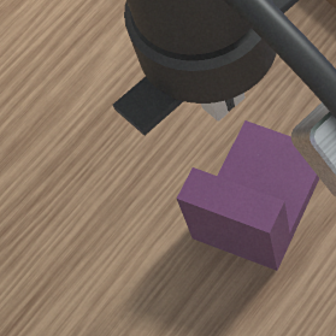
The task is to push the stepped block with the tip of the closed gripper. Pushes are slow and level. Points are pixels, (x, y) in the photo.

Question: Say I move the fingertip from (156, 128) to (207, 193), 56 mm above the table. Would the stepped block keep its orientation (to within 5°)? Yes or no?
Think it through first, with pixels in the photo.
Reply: In the photo, it goes mostly down.
The center of mass is at (248, 204). Projected to the push's height, it's at (243, 181).
The push's line passes left of the center of mass.
Pushing down, left of the center of mass, turns it counterclockwise.
Answer: No
